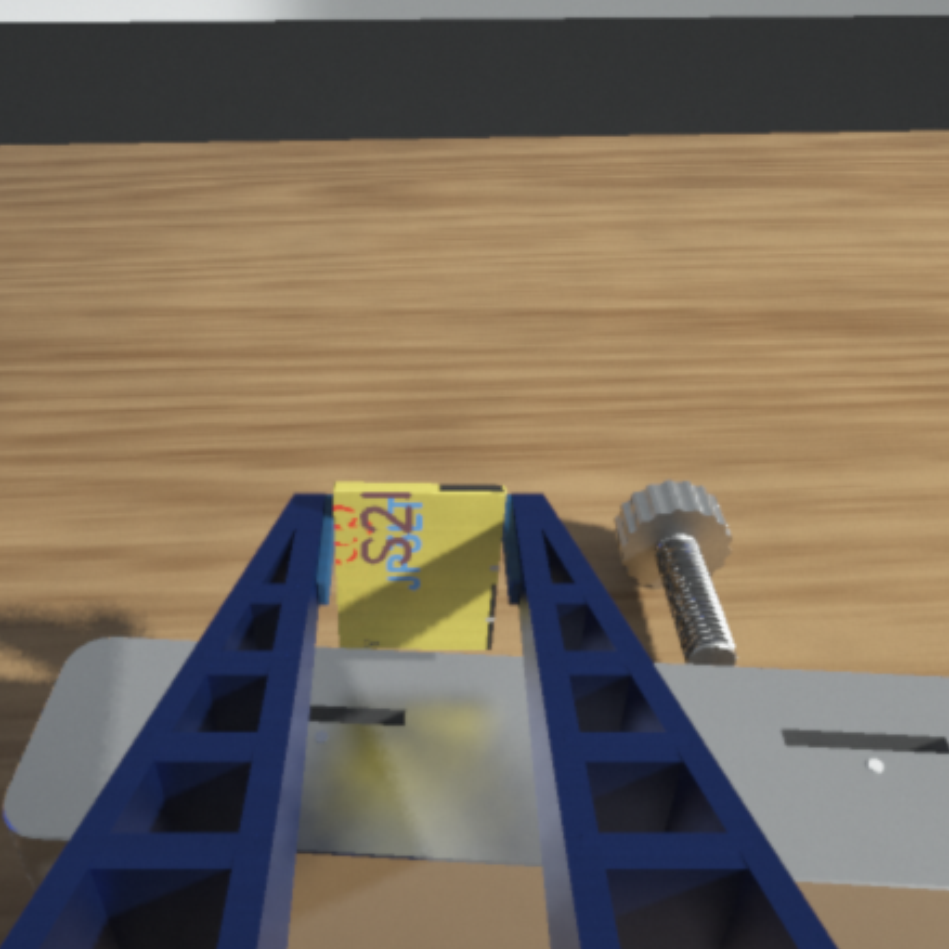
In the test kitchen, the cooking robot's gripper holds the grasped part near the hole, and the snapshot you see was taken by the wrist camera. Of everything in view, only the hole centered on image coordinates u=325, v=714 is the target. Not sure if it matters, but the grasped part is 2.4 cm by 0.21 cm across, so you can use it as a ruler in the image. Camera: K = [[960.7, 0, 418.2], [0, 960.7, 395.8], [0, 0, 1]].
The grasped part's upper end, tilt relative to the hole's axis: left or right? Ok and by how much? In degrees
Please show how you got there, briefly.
Bottom at [415, 645]
30 mm back along its center line: [419, 498]
If it were straight, that would be at [417, 500]
The difference has a component of 2.7 px right
At about 7.1 px/mm, that's 2.7 / 7.1 = 0.4 mm
Its upper end leans asin(0.4 / 30) = 1° that way, so its bottom points left
Answer: Right, 1°

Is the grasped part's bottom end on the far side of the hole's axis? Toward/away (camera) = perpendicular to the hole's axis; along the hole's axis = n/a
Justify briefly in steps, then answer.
Bottom at [415, 645], hole at [325, 714]
Gap along the axis ≈ 7.0 mm
Pushed straight in, it lands at [415, 674]
Its miss has a component of 35.4 px to the far side
Scale that way ≈ 5.16 px/mm
Offset = 35.4 / 5.16 = 6.9 mm
Answer: Yes

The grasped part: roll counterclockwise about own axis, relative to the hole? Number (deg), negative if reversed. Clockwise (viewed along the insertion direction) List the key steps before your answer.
Across its bottom, its midline runs from [339, 644] to [491, 646]
Matched to the hole, that would run from [339, 640] to [491, 649]
So it's rolled about 3° counterclockwise
Answer: 3

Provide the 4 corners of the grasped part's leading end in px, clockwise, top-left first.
[339, 638], [490, 641], [491, 651], [339, 649]

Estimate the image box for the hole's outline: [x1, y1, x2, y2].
[243, 701, 405, 726]

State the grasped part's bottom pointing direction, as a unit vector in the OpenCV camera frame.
[-0.02, 0.83, 0.55]

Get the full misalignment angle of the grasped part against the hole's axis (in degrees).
1°
